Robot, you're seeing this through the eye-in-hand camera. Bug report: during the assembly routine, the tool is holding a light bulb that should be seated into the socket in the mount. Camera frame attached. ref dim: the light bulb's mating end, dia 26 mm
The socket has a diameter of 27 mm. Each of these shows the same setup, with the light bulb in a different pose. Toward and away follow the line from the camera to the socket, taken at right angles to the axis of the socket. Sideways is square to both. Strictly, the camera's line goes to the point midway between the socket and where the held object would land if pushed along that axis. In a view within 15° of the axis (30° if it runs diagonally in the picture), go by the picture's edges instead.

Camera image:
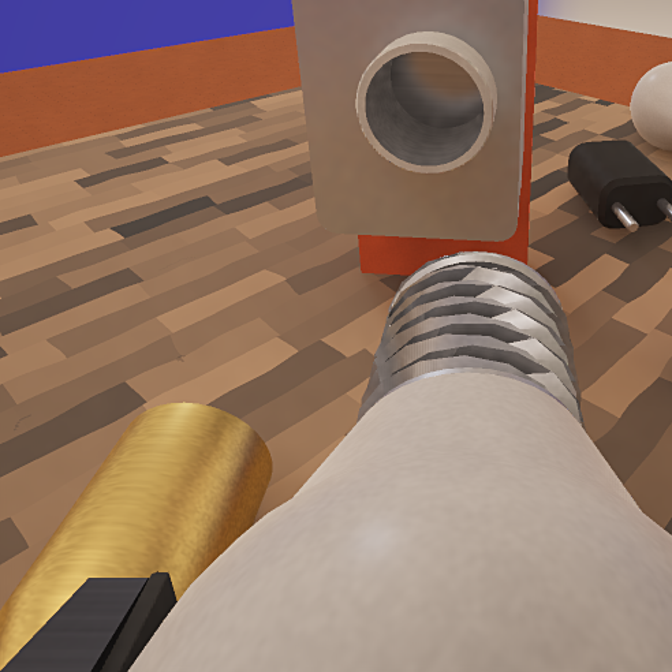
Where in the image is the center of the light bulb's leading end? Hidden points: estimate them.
[477, 326]

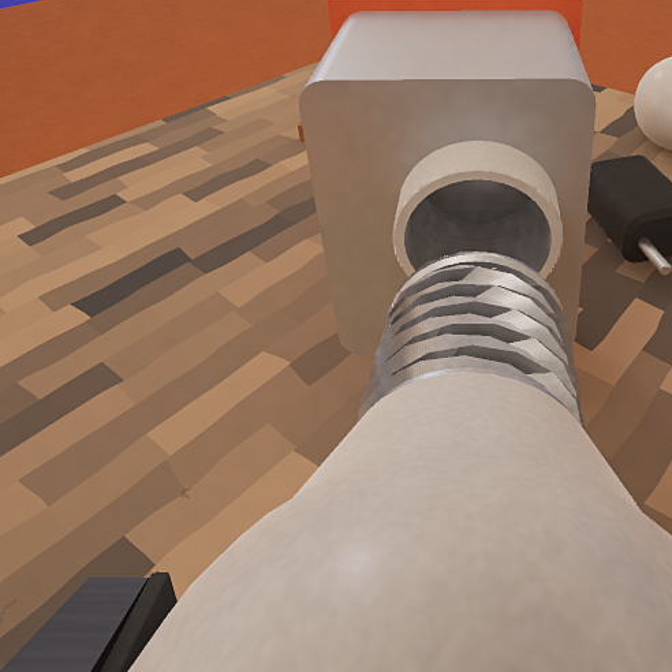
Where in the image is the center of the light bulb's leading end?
[477, 326]

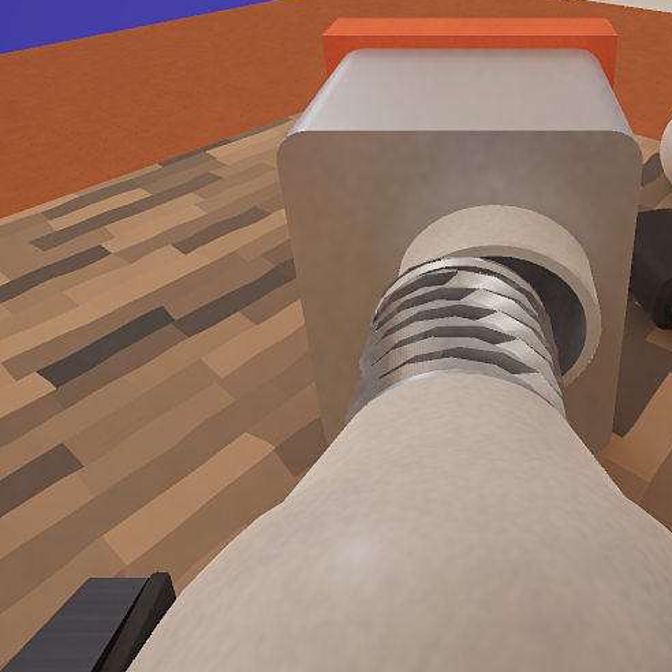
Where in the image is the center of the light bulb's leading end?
[460, 331]

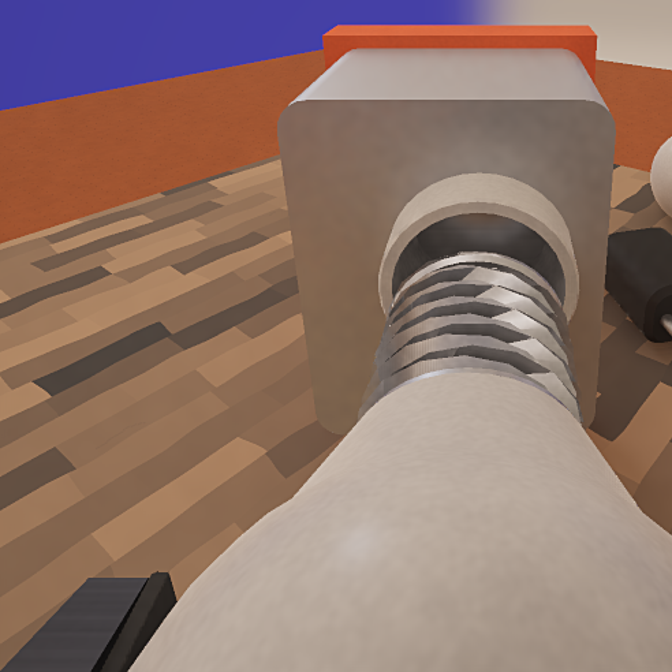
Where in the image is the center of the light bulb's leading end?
[477, 326]

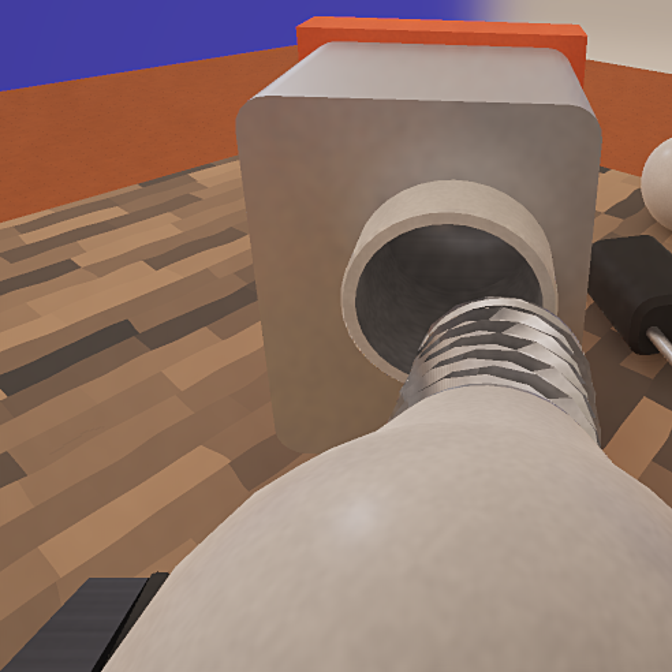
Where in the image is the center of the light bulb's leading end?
[502, 375]

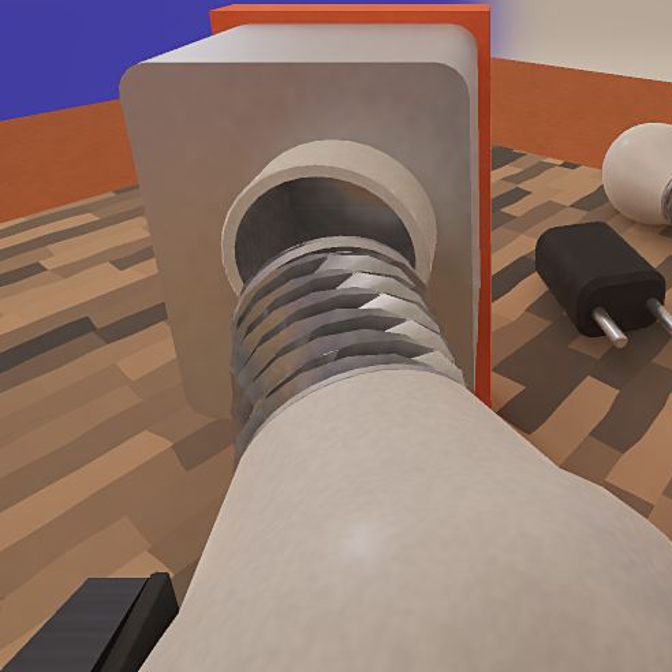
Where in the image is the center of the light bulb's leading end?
[331, 312]

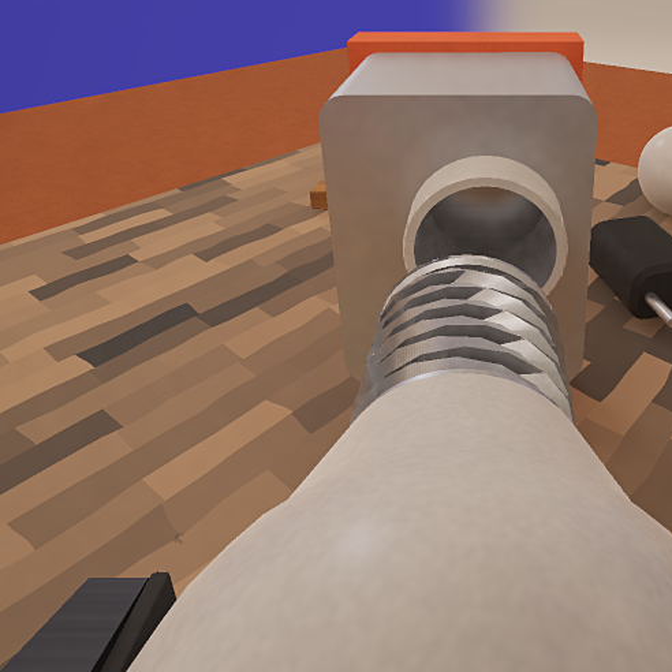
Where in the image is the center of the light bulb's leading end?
[467, 330]

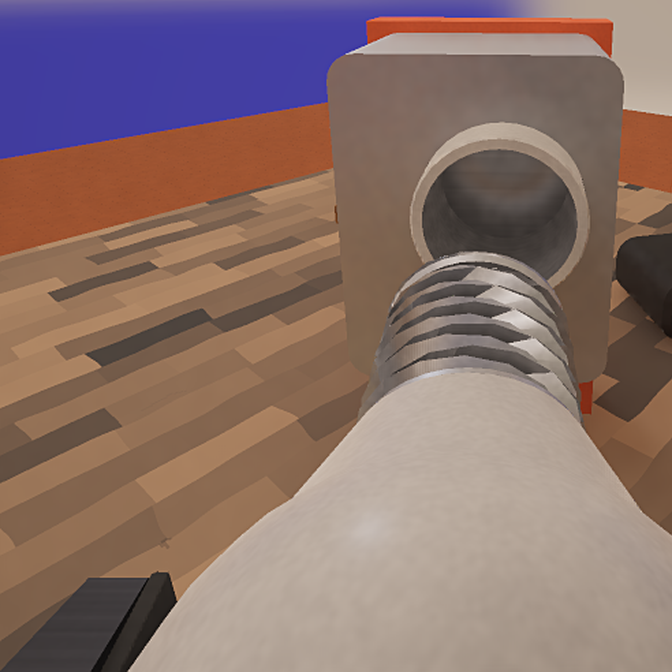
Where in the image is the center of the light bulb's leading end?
[477, 326]
